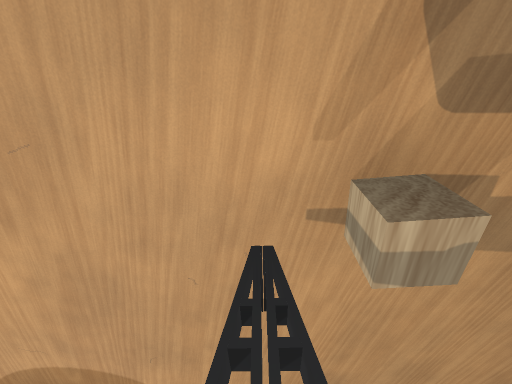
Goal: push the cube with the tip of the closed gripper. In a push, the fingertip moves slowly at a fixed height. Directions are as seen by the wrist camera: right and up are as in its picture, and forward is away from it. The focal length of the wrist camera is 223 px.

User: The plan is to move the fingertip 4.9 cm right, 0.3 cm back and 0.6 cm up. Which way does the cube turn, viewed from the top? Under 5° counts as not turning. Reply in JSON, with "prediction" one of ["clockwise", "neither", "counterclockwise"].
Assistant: {"prediction": "clockwise"}

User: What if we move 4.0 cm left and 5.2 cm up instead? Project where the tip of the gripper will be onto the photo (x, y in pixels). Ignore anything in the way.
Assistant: [155, 113]

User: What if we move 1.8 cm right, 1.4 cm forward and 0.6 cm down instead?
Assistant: [303, 256]

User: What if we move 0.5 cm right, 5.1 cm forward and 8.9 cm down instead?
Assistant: [267, 376]

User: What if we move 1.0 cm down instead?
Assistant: [262, 278]
